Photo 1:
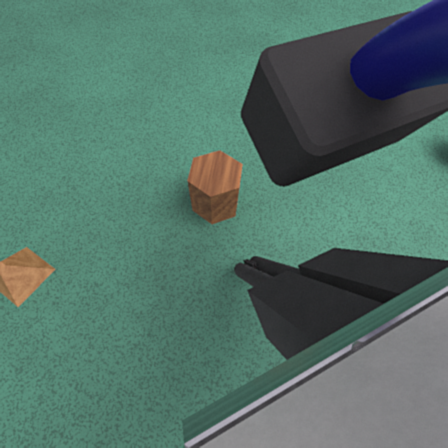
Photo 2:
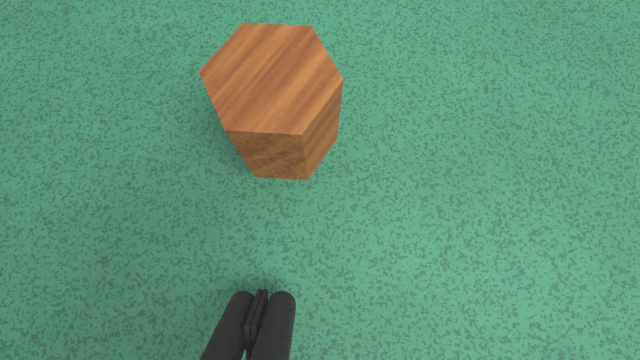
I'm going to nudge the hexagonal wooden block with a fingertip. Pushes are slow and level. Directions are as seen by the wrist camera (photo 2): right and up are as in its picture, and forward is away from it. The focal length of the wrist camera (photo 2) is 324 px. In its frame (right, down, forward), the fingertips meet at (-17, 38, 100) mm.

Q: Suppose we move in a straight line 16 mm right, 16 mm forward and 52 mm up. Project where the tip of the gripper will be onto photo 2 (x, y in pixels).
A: (315, 139)

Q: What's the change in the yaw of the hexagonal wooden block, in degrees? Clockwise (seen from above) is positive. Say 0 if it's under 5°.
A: -25

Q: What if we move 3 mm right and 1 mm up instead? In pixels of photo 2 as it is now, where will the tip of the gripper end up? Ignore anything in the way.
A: (271, 300)
